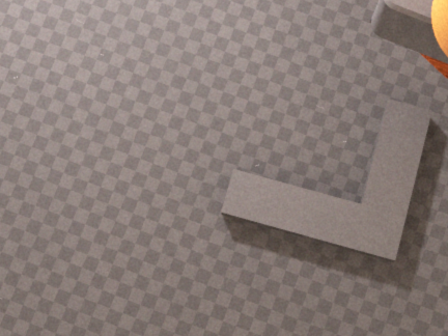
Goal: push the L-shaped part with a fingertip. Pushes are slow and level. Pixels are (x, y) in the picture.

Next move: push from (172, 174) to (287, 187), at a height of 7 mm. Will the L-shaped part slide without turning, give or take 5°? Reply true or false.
true
